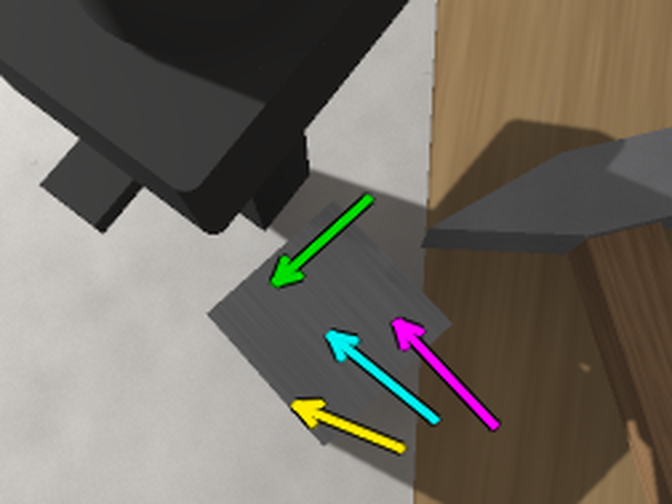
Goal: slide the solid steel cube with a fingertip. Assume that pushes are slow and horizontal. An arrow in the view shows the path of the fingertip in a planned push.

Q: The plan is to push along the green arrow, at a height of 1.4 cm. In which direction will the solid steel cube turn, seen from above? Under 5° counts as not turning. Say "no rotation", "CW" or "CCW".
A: CCW
